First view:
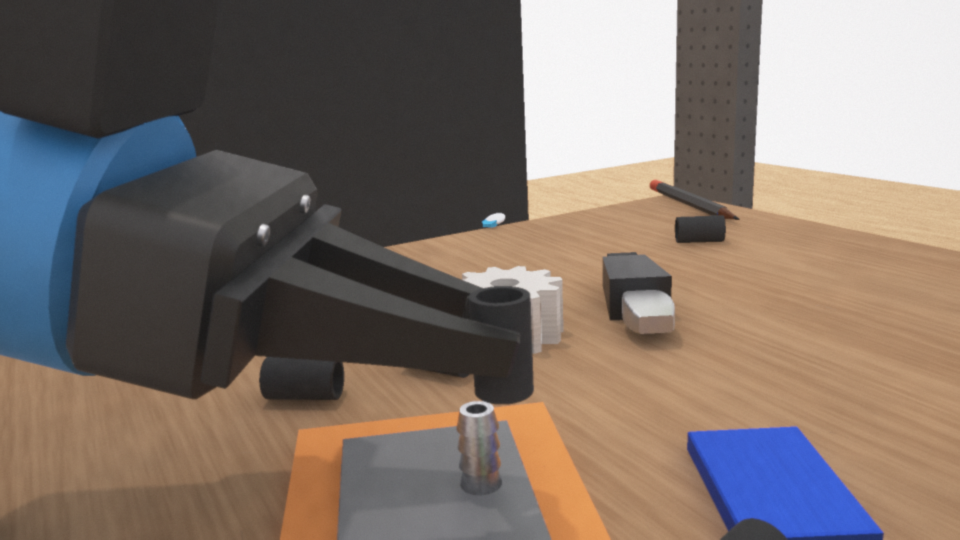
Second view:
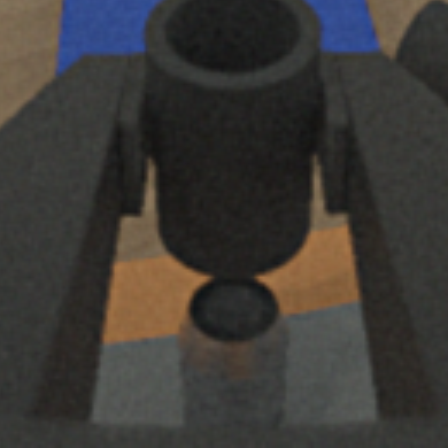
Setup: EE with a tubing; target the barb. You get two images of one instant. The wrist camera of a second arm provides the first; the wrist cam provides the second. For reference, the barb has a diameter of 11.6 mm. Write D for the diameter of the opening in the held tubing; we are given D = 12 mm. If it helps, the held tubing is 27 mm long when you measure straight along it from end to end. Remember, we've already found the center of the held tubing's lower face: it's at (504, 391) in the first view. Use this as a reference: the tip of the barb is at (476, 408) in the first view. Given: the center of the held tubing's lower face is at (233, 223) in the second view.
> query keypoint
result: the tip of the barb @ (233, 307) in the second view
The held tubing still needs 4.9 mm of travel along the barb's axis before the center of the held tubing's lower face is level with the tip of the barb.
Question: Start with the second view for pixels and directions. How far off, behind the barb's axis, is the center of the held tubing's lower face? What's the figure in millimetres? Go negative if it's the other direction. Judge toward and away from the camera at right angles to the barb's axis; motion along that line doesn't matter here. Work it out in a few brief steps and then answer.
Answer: The second view: lower end at (233, 223), barb at (233, 307)
The first view: lower end at (504, 391), barb at (476, 408)
Let g be the gap along the axis, d the offset away from the second view's camera, and s the offset to the right in the second view
s ≈ 0.1 mm
In the second view it looks 9.1 mm out along the axis: 0.58 g + 0.81 d = 9.1
In the first view it looks 4.0 mm out along the axis: 0.89 g - 0.04 d - 0.45 s = 4.0
Solving: g = 4.9 mm, d = 7.7 mm
Answer: 7.7
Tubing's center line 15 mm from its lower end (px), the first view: (501, 338)
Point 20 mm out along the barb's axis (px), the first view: (472, 339)
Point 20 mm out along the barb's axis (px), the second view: (232, 181)
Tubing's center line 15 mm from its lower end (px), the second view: (233, 123)
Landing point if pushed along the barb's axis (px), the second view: (234, 251)
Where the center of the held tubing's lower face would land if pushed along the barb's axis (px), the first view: (505, 408)
